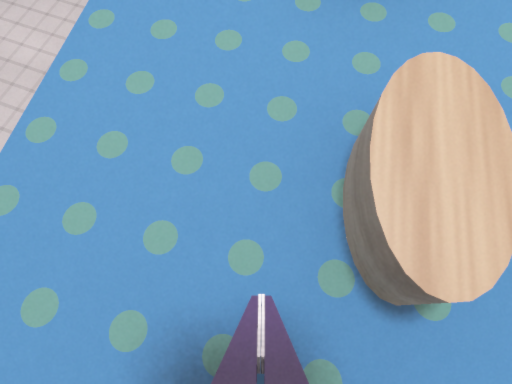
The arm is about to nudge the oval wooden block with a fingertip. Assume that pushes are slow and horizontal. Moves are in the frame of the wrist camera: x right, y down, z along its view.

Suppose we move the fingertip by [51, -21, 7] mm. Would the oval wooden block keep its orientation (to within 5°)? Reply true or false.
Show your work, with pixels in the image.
The push goes from [261, 302] to [387, 245].
In the image, it goes mostly right.
The center of mass is at [417, 180]. Projected to the push's height, it's at [407, 188].
The push's line passes below the center of mass.
Pushing right, below the center of mass, turns it counterclockwise.
Answer: false
